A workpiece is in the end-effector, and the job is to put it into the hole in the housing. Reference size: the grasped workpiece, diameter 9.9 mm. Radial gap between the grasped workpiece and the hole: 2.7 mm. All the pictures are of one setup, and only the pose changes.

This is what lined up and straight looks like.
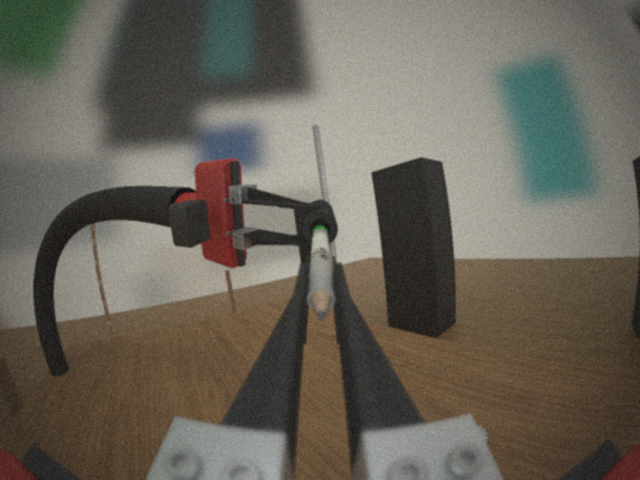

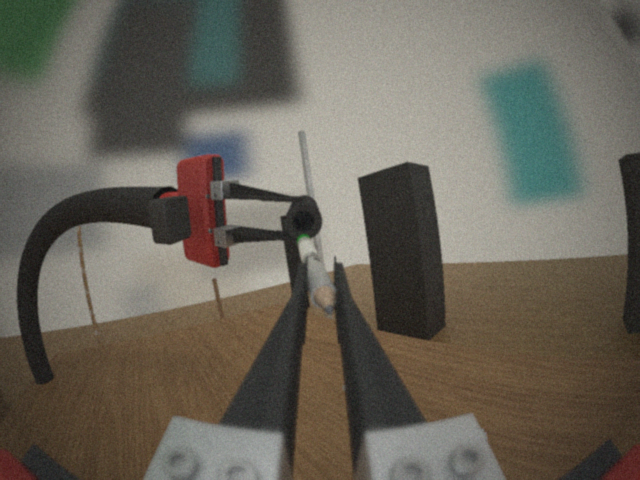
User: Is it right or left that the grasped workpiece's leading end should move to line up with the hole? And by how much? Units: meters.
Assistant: 0.000 m

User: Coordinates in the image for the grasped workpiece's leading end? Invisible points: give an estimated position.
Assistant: (303, 240)

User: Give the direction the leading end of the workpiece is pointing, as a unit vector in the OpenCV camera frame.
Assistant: [-0.14, -0.20, 0.97]

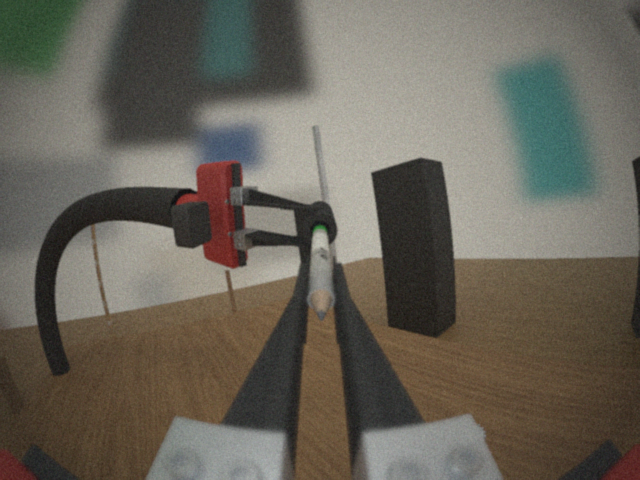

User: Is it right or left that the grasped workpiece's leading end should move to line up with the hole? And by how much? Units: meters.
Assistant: 0.000 m

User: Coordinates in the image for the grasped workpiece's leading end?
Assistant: (320, 232)

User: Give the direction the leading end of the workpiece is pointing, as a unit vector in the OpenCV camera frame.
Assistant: [0.00, -0.28, 0.96]

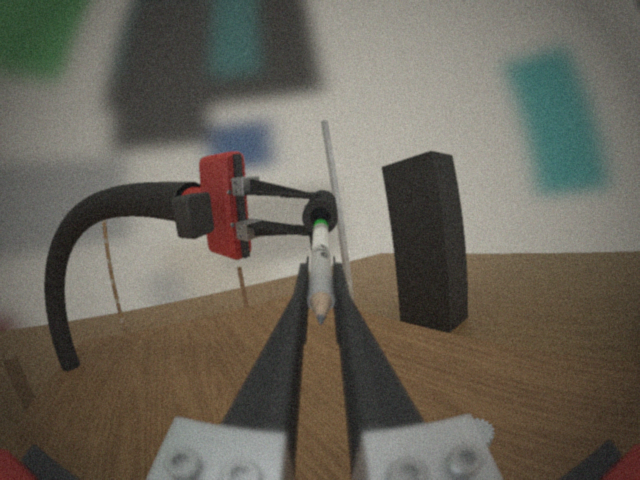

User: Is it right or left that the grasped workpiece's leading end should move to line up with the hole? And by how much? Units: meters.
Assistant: left, 0.001 m

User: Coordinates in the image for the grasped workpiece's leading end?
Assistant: (320, 225)

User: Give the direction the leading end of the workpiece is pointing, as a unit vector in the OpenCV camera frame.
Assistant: [0.00, -0.33, 0.94]

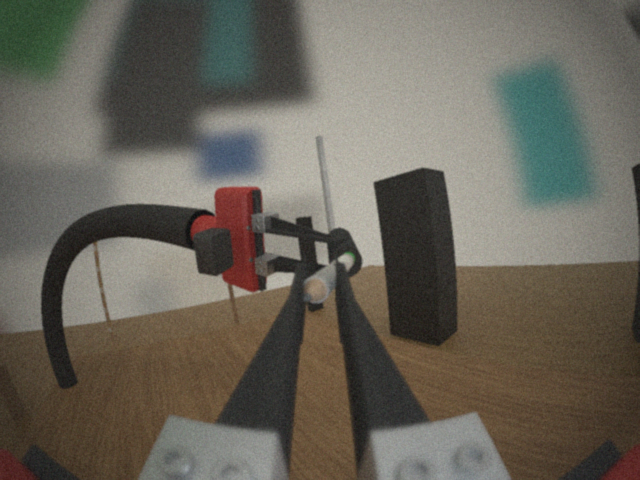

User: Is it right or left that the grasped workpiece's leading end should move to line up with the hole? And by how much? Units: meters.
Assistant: left, 0.003 m

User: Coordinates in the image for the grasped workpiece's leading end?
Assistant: (348, 259)

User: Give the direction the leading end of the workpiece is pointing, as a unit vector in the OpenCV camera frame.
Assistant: [0.23, -0.04, 0.97]

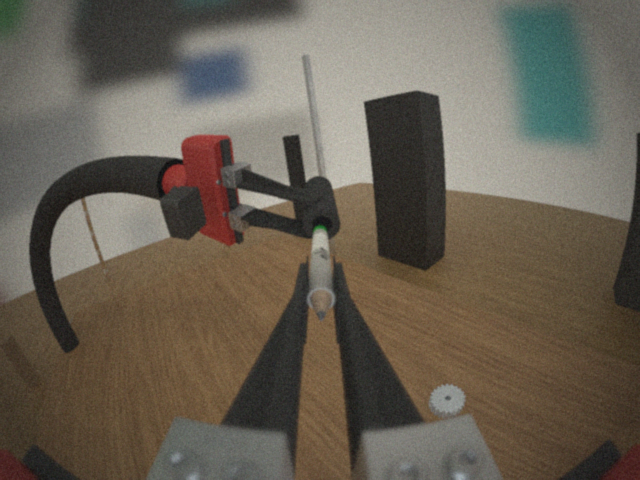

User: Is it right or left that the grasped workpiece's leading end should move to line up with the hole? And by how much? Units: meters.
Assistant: right, 0.002 m

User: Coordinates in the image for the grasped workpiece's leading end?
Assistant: (320, 232)

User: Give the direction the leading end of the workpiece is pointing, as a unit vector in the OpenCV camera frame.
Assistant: [0.00, -0.28, 0.96]

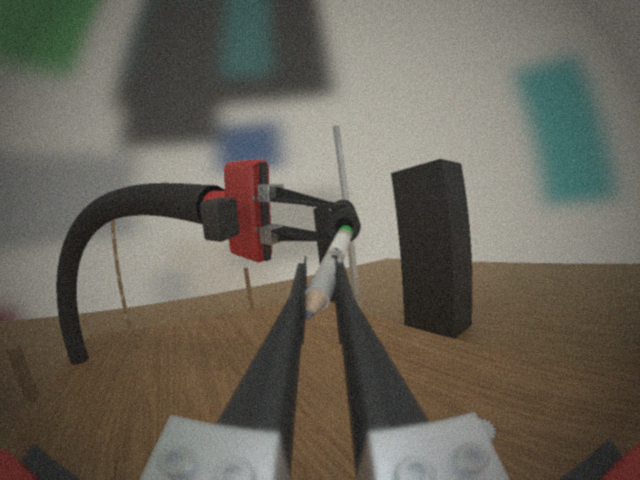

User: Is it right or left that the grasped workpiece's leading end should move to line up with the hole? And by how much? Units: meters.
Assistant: left, 0.001 m

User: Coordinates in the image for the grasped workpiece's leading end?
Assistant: (345, 232)

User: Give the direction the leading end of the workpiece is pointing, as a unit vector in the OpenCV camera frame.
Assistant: [0.20, -0.28, 0.94]

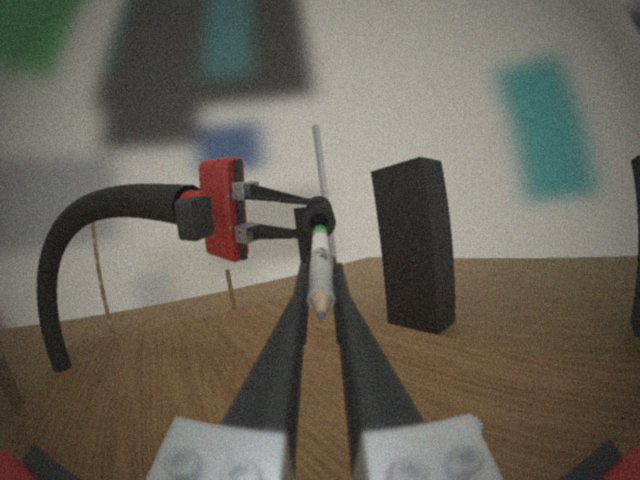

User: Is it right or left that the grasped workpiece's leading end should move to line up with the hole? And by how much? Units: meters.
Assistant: left, 0.001 m

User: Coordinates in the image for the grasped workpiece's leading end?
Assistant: (320, 231)

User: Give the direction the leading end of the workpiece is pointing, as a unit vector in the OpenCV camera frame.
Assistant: [0.00, -0.28, 0.96]
